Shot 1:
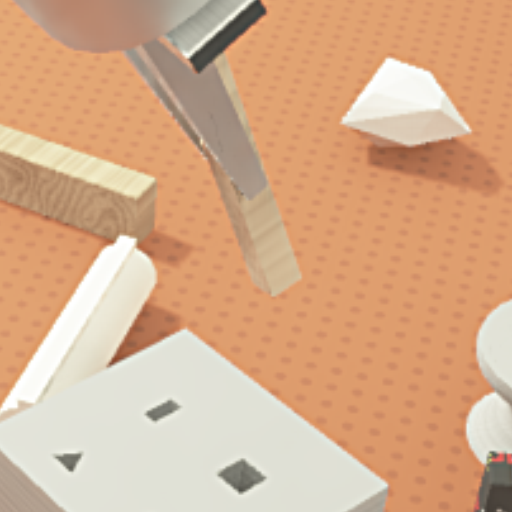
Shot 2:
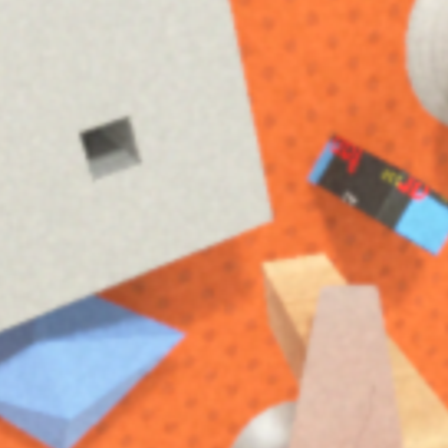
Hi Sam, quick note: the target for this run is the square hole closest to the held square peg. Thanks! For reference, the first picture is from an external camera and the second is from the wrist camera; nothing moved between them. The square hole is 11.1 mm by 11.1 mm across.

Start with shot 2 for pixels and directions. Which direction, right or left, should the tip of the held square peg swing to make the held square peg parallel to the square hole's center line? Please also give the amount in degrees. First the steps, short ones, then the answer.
Tip at (295, 288)
10 mm back along its center line: (307, 307)
If it were straight, that would be at (328, 313)
The difference has a component of 19.3 px left
At about 6.1 px/mm, that's 19.3 / 6.1 = 3.2 mm
Its back end leans asin(3.2 / 10) = 19° that way, so its tip points right
=> Left, 19°
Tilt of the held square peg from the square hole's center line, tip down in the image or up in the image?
Down
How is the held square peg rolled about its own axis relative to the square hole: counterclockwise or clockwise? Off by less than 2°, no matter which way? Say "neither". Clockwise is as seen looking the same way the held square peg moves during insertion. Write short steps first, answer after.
Across its tip, its midline runs from (264, 293) to (326, 283)
Matched to the square hole, that would run from (265, 297) to (325, 279)
So it's rolled about 8° clockwise
=> Clockwise
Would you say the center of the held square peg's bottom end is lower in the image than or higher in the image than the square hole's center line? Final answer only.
Lower
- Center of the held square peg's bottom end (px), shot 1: (277, 281)
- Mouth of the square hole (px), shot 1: (241, 475)
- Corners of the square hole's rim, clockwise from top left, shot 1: (215, 473), (242, 458), (267, 478), (240, 494)
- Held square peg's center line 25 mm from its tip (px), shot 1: (252, 210)
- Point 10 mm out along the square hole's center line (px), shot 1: (244, 452)
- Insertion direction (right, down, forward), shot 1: [0.01, 0.74, 0.67]
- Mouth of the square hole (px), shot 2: (111, 148)
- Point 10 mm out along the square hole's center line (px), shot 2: (128, 162)
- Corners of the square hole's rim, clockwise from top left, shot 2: (79, 132), (129, 115), (142, 164), (93, 181)
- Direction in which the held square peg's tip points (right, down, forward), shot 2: [-0.22, -0.24, 0.94]
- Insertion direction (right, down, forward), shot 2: [-0.53, -0.35, 0.77]
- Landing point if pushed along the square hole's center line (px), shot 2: (124, 154)
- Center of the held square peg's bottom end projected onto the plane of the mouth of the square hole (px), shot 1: (252, 476)
